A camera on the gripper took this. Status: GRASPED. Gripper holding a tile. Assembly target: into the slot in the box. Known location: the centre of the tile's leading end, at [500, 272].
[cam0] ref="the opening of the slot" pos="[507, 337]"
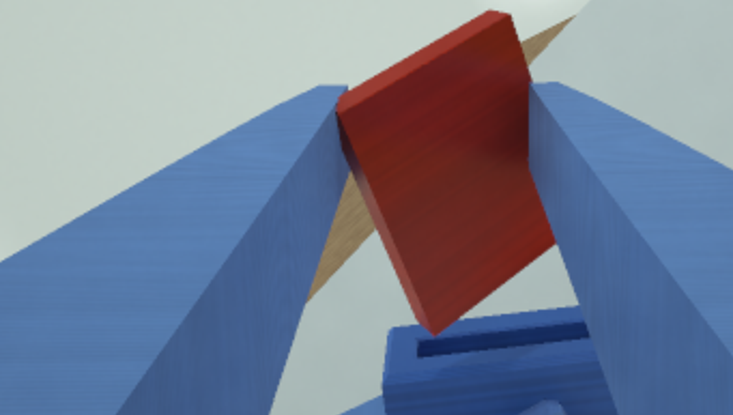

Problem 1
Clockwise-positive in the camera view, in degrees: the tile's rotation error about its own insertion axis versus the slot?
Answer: -30°

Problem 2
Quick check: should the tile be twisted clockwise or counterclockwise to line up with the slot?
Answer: clockwise

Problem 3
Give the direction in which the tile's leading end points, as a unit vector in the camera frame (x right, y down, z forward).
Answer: [0.32, 0.88, 0.36]

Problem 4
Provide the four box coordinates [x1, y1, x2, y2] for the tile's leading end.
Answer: [417, 215, 579, 337]

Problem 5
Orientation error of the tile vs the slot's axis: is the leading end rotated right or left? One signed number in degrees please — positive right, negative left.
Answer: +11

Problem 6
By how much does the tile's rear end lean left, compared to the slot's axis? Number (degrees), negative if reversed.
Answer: +11

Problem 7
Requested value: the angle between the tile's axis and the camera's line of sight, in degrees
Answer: 52°

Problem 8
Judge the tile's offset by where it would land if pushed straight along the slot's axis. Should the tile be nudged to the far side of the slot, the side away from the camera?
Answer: Yes

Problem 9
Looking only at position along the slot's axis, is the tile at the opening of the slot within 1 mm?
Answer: no

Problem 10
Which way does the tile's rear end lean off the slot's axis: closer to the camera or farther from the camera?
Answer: closer

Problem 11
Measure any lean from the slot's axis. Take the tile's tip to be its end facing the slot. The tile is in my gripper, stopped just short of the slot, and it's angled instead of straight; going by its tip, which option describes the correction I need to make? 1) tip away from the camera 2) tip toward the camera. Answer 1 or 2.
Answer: 2

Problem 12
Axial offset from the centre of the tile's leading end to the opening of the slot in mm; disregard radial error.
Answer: 15.3 mm

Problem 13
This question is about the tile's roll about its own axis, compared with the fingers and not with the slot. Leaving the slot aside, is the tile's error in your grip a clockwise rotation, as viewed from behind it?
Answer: No

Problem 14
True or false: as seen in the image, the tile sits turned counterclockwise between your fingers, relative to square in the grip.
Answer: True

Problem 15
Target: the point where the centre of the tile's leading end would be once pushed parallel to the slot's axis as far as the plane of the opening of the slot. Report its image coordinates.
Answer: [510, 350]

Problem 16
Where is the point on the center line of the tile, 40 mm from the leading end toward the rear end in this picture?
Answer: [430, 86]
